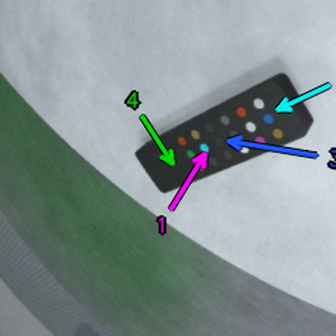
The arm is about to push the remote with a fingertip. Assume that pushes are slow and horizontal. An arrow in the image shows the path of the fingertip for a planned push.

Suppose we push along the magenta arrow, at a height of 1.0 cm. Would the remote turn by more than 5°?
Yes.
